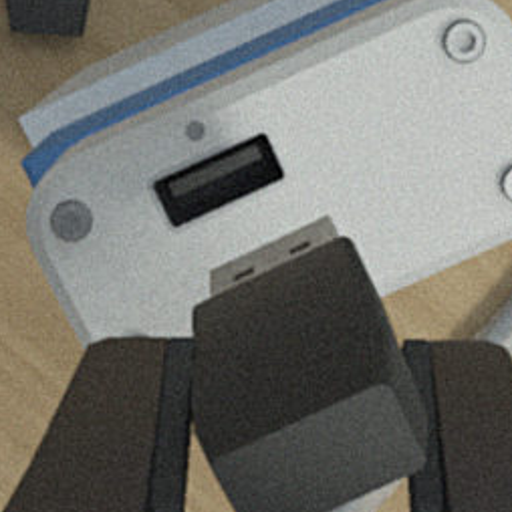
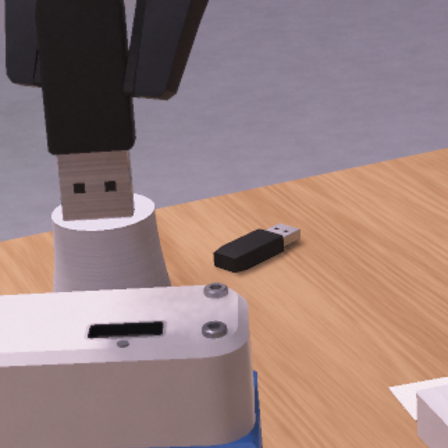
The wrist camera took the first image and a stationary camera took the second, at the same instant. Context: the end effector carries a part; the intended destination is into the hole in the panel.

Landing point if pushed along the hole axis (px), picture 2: (110, 314)
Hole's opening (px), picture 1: (218, 180)
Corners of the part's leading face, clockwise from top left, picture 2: (65, 214), (134, 210), (133, 217), (62, 222)
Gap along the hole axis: 18.5 mm
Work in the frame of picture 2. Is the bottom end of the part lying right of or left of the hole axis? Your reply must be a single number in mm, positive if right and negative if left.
-2.4
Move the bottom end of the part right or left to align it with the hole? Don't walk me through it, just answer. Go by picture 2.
Right
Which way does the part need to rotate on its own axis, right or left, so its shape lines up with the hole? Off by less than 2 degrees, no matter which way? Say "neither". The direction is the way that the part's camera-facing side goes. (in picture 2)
neither
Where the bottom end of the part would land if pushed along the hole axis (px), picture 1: (275, 224)
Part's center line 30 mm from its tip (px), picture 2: (83, 42)
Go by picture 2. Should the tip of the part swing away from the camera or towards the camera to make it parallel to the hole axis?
Away
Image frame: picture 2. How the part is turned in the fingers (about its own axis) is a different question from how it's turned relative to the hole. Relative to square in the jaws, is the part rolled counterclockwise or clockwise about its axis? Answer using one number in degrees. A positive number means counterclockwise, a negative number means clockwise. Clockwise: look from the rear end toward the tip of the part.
26
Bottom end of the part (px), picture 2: (99, 216)
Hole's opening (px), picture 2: (125, 330)
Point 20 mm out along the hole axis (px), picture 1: (214, 216)
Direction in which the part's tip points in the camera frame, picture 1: [-0.11, -0.39, 0.92]
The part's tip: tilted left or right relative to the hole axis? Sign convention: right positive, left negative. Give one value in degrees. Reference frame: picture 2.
-1
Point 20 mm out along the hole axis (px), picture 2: (113, 221)
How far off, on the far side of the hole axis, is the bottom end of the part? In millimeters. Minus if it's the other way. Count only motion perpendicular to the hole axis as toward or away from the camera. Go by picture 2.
6.8
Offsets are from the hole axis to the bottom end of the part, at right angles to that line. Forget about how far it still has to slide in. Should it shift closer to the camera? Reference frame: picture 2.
Yes
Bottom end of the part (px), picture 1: (279, 263)
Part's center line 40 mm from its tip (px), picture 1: (317, 455)
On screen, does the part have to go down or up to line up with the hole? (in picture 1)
Up
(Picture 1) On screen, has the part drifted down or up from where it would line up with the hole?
Down
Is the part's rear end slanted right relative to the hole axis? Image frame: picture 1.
Yes
